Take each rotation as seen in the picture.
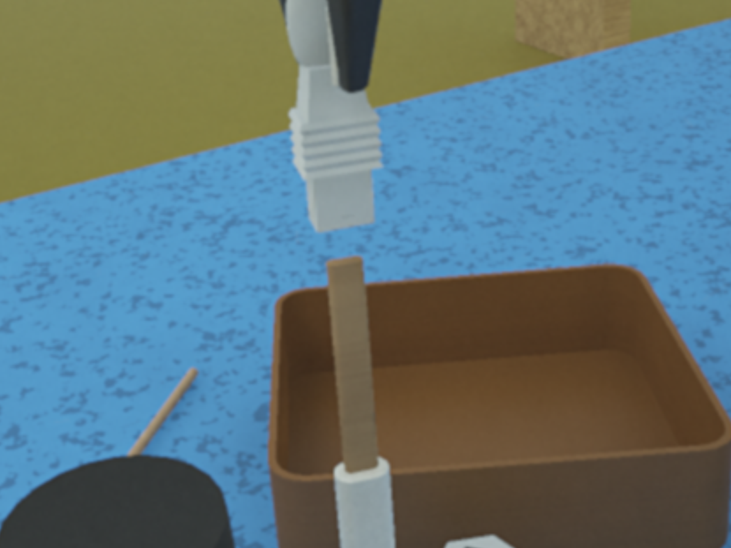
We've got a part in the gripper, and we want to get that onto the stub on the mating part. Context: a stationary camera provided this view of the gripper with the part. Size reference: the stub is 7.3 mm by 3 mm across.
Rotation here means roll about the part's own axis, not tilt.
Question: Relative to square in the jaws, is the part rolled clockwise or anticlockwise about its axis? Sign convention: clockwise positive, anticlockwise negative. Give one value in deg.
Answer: 12
